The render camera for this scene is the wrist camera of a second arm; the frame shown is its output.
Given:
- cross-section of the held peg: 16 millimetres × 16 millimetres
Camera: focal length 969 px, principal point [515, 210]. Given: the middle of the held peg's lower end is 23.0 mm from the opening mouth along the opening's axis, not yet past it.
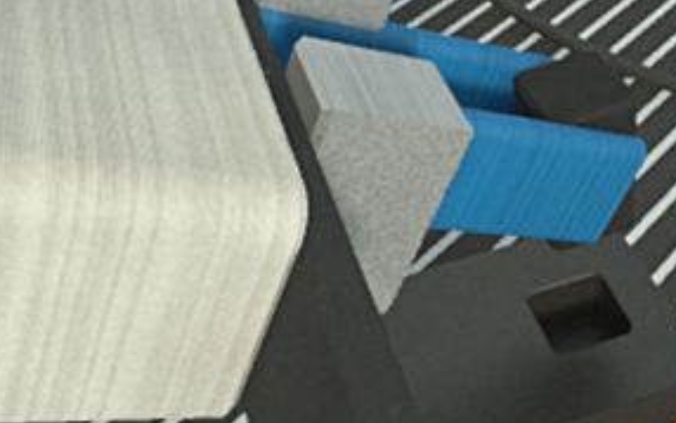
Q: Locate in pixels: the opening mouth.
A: [579, 311]
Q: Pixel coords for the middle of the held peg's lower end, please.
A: [577, 213]
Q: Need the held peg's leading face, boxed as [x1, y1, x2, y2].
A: [525, 176, 632, 253]
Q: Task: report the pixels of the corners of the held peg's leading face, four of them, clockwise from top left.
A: [525, 200], [596, 176], [632, 226], [557, 253]
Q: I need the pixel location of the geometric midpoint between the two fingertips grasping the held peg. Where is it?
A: [588, 152]
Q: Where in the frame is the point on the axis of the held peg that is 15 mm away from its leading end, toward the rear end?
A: [576, 150]
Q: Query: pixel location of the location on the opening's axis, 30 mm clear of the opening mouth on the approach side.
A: [582, 198]
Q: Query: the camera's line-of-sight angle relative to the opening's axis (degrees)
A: 40°
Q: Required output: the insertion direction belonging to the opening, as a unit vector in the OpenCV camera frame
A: [0.03, 0.72, 0.69]
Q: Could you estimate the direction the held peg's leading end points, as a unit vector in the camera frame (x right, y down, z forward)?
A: [0.07, 0.71, 0.71]
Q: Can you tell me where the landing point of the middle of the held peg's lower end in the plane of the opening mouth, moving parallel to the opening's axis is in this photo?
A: [576, 298]
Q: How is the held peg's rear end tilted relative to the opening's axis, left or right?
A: Left
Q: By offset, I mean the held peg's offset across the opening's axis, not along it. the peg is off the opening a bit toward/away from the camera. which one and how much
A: away, 3.4 mm
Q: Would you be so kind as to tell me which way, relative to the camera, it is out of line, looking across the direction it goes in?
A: Away from the camera
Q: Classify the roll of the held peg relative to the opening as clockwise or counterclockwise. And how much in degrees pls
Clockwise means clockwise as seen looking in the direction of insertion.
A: Counterclockwise, 1°
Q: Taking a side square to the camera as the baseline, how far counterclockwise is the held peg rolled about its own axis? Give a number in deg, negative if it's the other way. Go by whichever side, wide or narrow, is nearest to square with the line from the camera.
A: 24
